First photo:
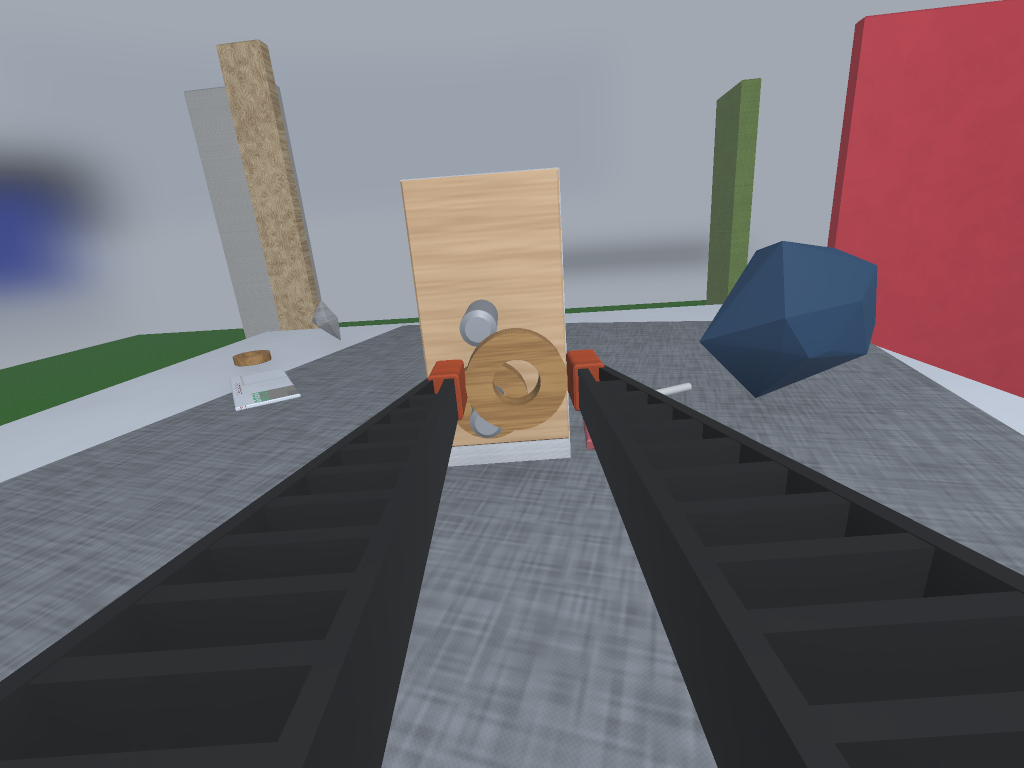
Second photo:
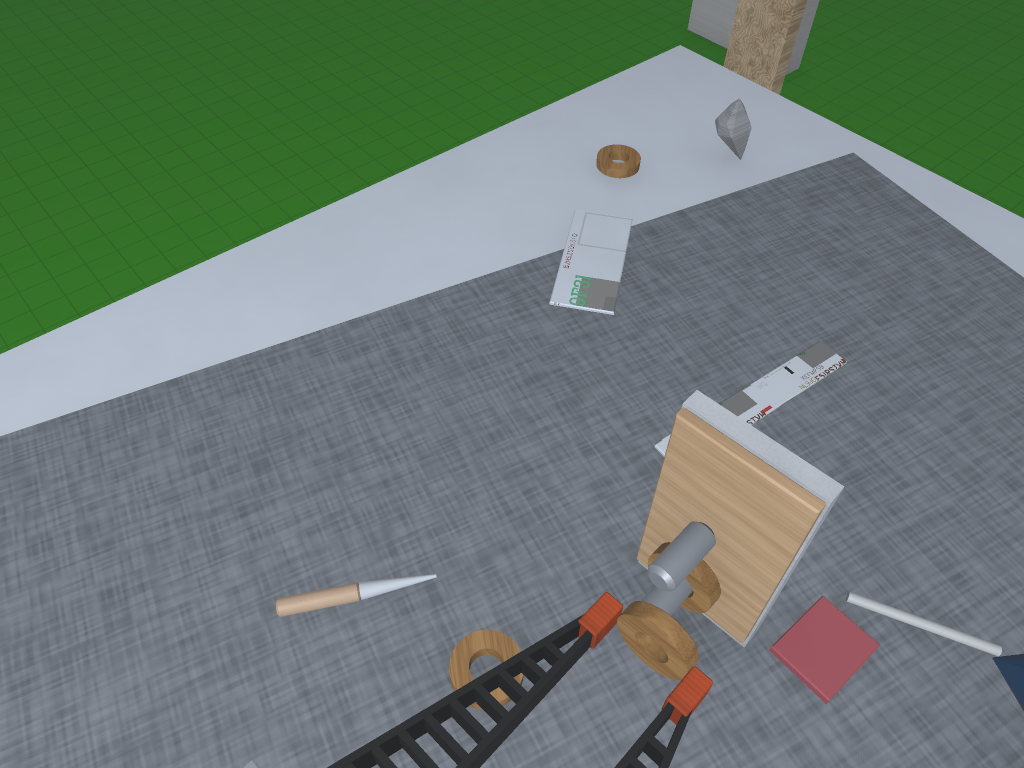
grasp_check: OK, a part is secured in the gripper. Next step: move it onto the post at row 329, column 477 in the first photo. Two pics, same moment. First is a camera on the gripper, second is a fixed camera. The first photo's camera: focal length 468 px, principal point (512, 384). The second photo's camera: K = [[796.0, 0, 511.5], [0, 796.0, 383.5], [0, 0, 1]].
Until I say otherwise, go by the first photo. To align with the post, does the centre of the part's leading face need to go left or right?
left
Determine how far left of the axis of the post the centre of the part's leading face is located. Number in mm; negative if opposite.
-12
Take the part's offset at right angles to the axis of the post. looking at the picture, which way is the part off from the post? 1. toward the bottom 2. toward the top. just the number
1
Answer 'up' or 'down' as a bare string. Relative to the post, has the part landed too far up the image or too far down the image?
down
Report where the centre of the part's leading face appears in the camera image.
(515, 375)
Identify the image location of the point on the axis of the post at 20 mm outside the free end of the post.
(473, 343)
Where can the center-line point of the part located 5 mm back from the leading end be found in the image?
(516, 380)
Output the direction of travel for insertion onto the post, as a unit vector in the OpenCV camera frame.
[-0.01, -0.31, 0.95]
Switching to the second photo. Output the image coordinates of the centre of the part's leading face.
(663, 633)
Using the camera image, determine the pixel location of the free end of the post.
(658, 581)
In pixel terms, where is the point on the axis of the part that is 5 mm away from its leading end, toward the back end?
(655, 642)
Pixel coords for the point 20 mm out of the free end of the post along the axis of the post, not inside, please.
(623, 619)
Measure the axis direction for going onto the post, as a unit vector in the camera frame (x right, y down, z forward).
[0.70, -0.54, 0.47]
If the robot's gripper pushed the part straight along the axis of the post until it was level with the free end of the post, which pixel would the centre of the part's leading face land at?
(676, 618)
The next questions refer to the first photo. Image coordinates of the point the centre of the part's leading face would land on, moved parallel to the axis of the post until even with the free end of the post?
(515, 369)
